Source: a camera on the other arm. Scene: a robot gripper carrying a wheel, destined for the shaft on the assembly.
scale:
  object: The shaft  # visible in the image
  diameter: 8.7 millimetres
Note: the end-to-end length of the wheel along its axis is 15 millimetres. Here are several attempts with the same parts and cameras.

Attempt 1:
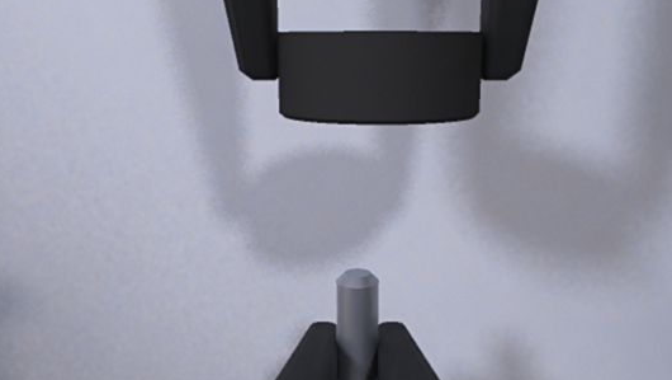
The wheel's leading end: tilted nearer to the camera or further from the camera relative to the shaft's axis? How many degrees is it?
Nearer, 4 deg
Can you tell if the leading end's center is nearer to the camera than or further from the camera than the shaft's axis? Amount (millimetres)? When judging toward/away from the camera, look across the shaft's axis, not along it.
Nearer, 5 mm
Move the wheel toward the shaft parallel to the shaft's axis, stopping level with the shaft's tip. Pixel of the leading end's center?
[377, 281]

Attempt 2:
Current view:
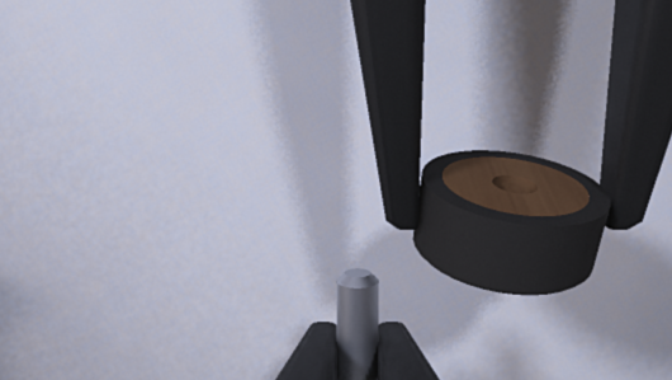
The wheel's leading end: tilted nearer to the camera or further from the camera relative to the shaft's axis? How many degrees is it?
Further, 9 deg
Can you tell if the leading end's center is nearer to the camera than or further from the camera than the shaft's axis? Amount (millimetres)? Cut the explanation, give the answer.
Further, 5 mm
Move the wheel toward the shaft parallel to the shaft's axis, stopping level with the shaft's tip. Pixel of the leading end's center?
[500, 270]

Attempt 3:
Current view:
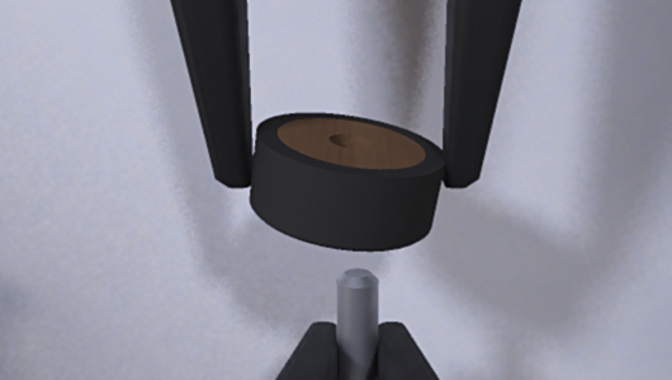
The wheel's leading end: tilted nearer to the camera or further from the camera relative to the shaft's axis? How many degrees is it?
Further, 7 deg
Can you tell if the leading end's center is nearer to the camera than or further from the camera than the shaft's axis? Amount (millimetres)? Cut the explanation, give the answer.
Further, 1 mm
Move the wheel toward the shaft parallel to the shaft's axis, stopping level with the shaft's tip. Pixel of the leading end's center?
[341, 271]

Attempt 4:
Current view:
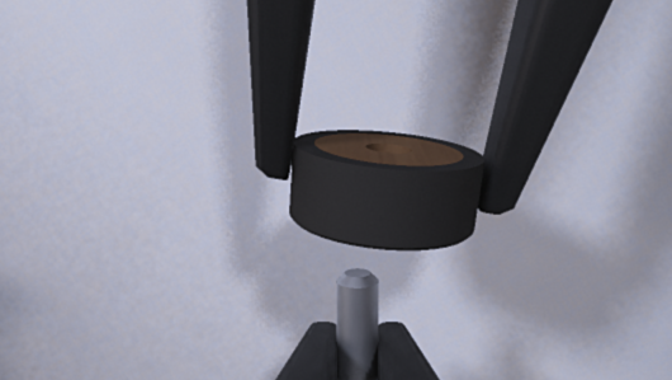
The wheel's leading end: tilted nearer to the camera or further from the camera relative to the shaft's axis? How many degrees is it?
0 deg
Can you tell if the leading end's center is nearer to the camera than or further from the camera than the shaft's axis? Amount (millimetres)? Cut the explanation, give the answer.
Nearer, 1 mm
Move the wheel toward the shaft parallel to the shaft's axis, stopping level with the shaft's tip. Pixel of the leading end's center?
[380, 274]

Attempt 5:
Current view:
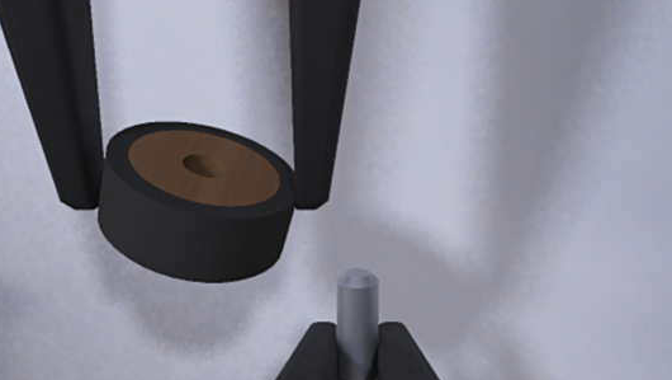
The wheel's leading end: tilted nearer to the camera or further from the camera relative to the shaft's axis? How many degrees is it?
Further, 15 deg
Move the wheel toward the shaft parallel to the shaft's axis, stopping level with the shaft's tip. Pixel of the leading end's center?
[196, 273]

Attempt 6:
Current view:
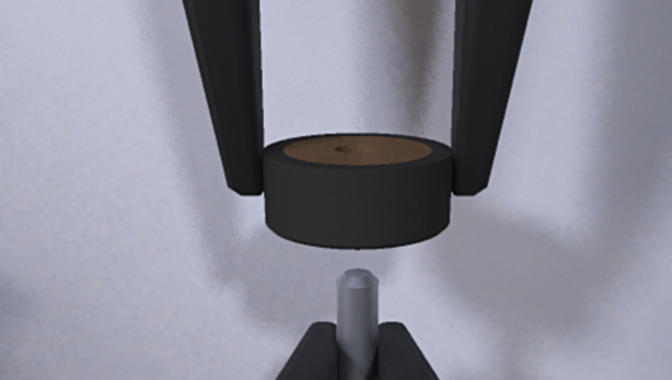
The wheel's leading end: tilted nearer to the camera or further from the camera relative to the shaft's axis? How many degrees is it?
0 deg
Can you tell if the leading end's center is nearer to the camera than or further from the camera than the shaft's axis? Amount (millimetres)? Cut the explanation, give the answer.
0 mm
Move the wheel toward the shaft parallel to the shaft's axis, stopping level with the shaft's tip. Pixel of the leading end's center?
[357, 272]

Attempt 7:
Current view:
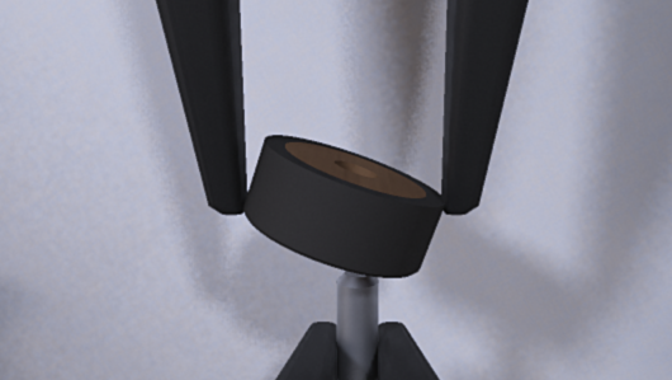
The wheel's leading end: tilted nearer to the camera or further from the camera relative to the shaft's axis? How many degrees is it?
Nearer, 2 deg
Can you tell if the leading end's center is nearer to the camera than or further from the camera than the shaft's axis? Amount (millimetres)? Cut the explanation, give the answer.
Nearer, 3 mm
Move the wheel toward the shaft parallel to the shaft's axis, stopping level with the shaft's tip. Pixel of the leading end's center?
[332, 277]

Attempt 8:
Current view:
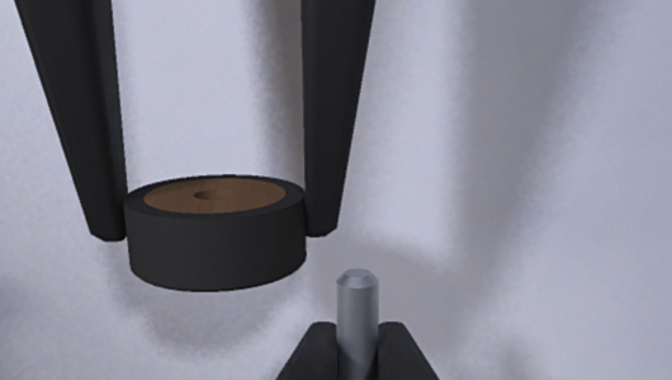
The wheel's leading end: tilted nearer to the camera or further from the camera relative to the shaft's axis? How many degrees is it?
0 deg
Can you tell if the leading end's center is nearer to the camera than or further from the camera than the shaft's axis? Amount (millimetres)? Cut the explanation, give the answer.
Further, 9 mm
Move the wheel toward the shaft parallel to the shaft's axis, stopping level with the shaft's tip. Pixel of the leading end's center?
[219, 262]
